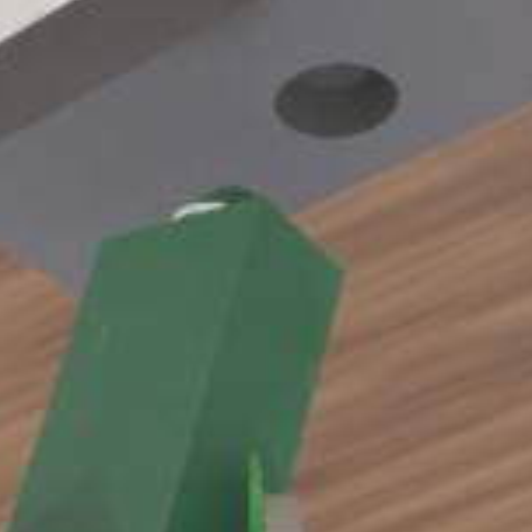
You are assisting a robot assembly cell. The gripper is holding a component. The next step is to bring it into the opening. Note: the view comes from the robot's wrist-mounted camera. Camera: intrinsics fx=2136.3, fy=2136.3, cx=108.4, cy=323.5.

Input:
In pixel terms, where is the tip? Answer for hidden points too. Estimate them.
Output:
[237, 201]
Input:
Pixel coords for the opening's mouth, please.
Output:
[336, 101]
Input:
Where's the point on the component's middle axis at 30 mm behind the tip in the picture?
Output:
[152, 489]
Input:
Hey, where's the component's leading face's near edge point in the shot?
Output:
[236, 186]
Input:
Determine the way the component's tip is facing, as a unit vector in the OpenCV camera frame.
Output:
[0.27, -0.83, 0.49]
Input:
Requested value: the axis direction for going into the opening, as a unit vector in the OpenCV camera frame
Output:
[0.00, -0.86, 0.51]
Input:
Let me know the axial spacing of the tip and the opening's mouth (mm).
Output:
11.6 mm
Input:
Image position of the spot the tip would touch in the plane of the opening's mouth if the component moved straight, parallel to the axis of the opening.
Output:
[233, 98]
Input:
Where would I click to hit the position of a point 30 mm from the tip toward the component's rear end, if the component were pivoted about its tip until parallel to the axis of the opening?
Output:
[248, 500]
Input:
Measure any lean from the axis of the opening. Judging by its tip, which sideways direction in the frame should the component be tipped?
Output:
Left
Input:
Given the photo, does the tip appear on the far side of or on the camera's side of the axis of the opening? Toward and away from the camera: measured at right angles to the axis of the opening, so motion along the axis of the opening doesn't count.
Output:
Camera's side
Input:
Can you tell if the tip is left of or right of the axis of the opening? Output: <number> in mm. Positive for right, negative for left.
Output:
-9.5
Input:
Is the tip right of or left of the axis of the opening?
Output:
Left
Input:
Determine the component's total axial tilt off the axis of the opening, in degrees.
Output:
15°
